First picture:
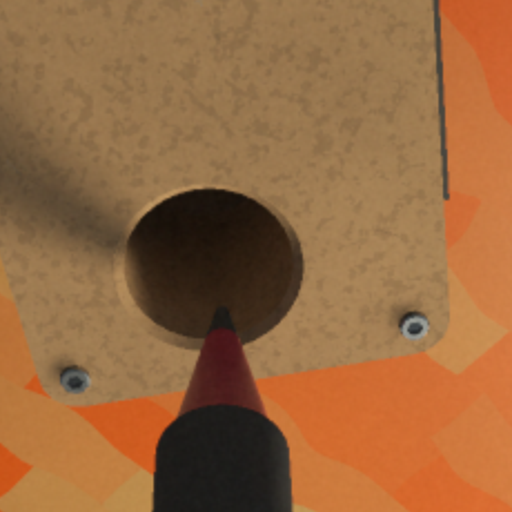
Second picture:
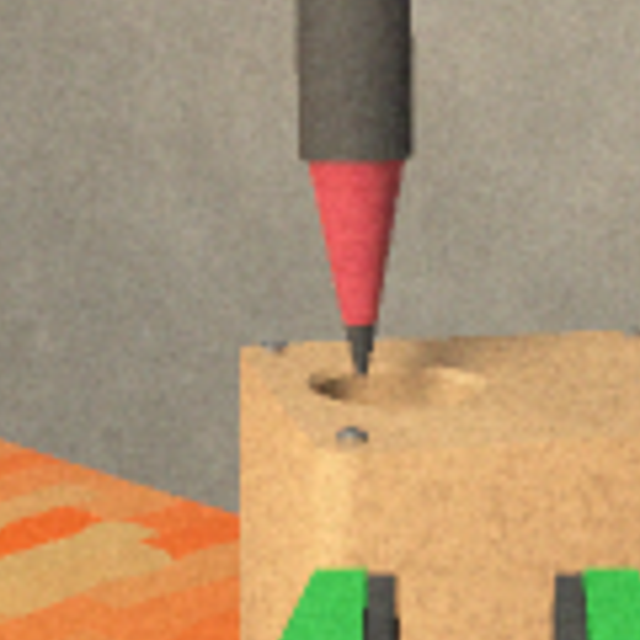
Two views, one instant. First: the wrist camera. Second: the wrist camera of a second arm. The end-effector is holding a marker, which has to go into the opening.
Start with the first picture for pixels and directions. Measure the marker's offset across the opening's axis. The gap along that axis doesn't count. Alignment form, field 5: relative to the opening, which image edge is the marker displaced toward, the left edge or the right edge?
Right edge
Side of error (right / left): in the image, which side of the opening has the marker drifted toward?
Right
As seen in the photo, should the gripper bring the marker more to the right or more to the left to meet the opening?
It should bring it more to the left.
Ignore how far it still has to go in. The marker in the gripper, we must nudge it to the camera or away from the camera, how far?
To the camera, 5.6 mm.
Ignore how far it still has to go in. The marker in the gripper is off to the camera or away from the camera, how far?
Away from the camera, 5.6 mm.
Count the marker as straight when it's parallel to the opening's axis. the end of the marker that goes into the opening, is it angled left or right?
right
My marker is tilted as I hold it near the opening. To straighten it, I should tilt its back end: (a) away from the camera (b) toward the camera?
b
